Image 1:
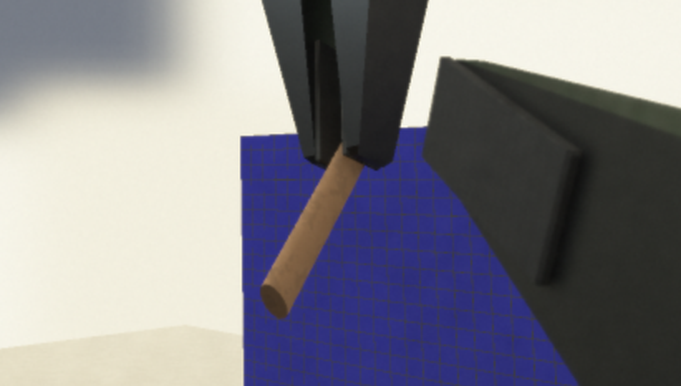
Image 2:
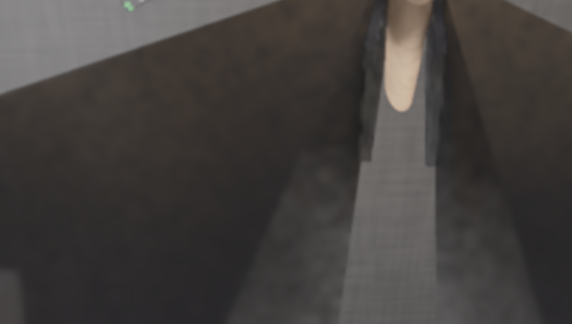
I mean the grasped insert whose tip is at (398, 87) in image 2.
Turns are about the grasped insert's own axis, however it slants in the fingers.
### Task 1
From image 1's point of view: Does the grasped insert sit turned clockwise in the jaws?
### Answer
yes
